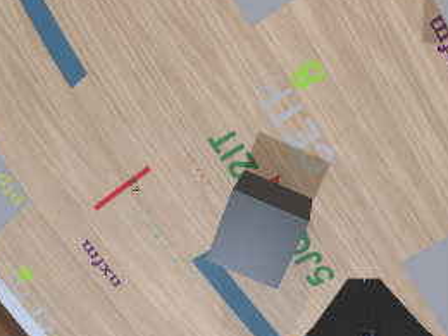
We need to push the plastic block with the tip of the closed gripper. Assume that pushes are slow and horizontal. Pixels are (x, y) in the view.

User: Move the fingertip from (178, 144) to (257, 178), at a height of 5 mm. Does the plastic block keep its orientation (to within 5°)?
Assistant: No.
